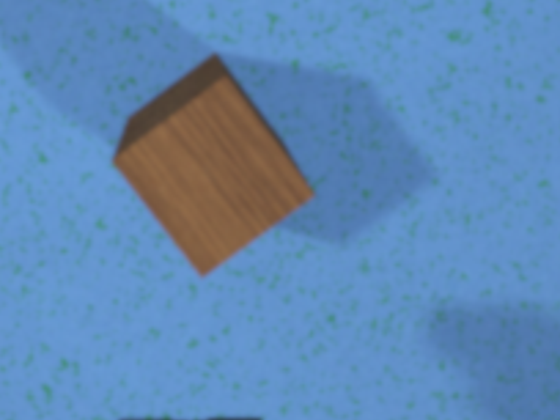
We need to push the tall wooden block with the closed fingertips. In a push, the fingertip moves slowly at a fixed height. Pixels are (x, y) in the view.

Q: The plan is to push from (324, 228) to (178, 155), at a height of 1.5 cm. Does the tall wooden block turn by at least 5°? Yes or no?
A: Yes
